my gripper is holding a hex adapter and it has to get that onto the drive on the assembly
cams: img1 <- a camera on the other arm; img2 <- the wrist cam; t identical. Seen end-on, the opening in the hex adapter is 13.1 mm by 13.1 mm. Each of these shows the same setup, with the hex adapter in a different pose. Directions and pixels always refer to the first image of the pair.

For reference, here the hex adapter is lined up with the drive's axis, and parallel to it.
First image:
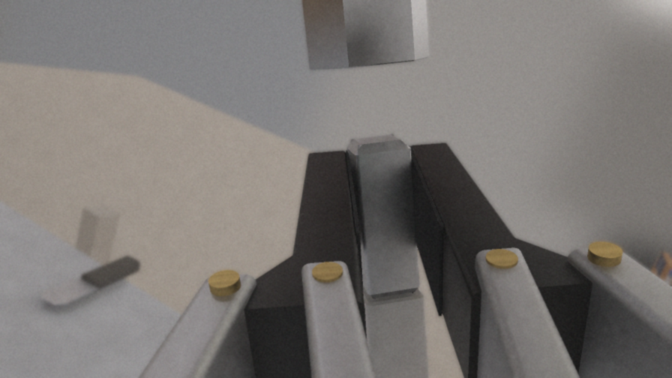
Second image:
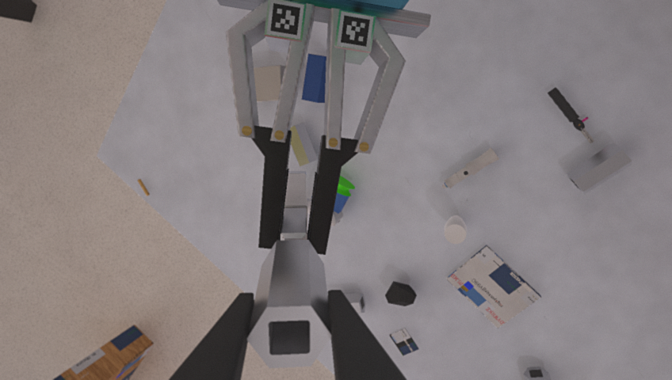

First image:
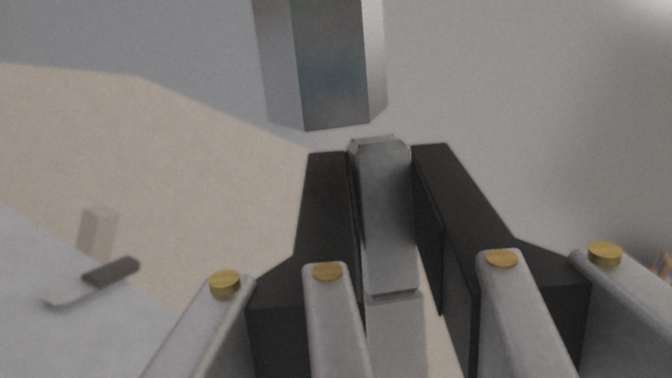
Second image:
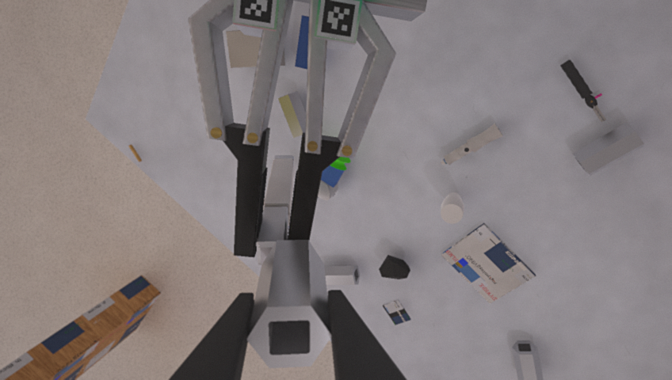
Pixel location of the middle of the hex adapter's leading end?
(329, 115)
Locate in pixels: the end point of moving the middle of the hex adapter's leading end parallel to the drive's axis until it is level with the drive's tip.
(332, 144)
